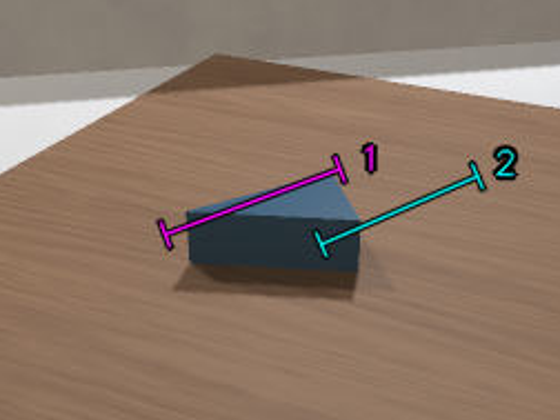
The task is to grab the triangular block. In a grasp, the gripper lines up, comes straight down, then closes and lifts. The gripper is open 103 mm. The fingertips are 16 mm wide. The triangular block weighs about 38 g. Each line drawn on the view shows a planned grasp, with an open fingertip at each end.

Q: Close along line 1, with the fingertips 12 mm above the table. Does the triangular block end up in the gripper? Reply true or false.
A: false
